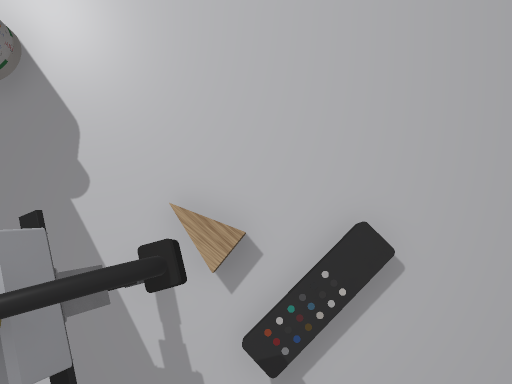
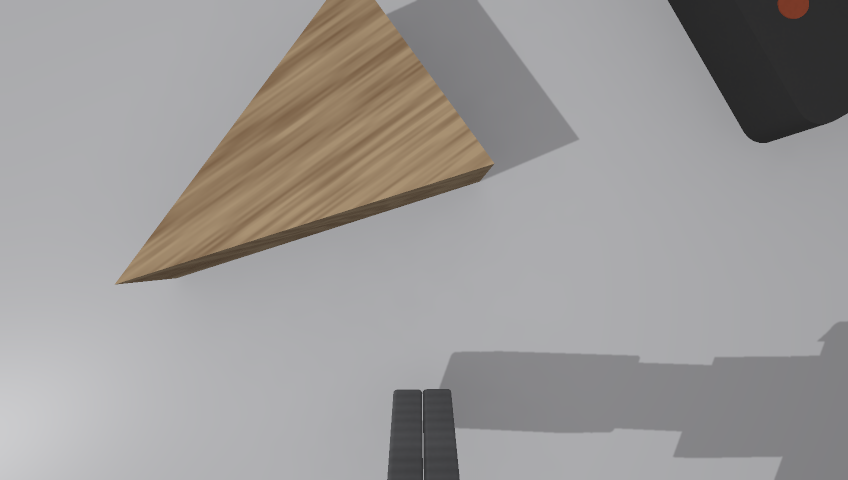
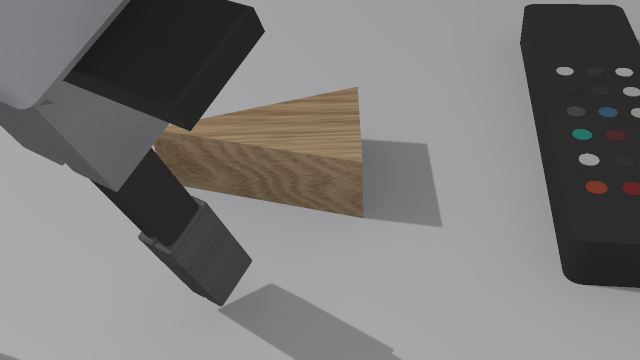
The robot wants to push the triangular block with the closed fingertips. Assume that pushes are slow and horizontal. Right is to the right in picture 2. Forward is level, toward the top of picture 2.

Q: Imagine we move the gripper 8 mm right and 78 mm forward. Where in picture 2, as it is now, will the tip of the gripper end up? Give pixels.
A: [454, 95]

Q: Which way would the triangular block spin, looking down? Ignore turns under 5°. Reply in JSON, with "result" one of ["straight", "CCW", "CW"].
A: {"result": "CCW"}

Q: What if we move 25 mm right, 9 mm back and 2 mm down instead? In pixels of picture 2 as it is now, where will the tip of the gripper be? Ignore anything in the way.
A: [523, 453]
